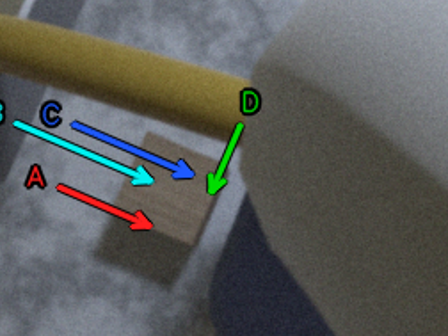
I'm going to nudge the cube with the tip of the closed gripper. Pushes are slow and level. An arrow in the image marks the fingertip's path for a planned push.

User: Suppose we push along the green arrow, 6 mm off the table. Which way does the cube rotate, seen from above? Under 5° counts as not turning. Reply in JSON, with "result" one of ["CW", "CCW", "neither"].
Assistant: {"result": "CW"}
